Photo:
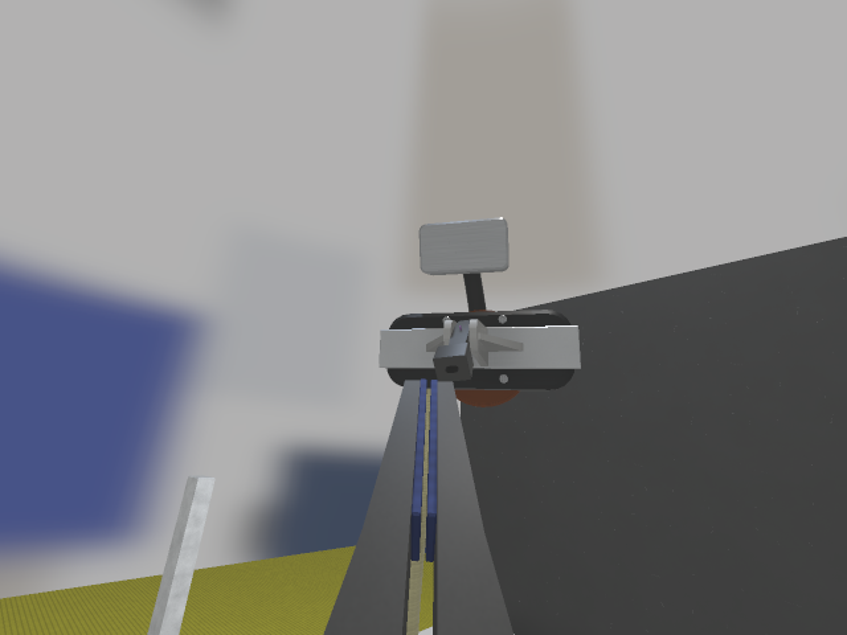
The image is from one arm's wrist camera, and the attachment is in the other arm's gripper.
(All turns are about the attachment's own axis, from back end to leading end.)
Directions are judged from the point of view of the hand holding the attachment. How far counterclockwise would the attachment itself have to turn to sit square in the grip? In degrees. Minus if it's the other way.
7
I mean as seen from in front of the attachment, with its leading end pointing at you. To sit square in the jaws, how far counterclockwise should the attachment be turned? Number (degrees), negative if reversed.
-7
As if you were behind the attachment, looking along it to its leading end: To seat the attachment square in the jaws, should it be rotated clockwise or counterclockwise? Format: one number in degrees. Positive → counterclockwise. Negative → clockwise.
7
